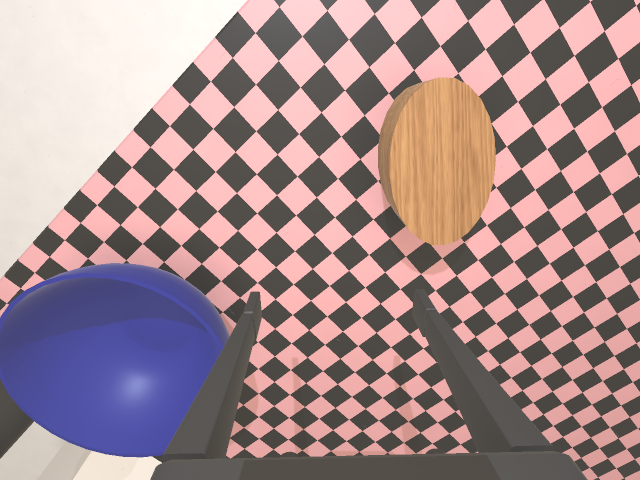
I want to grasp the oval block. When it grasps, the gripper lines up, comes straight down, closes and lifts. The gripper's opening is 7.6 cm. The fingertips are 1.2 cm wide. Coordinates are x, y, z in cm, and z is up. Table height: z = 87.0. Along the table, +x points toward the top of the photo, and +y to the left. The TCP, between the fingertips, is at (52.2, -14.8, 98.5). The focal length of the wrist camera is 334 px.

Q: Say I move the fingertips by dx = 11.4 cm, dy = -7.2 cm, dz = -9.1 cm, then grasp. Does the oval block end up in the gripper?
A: No
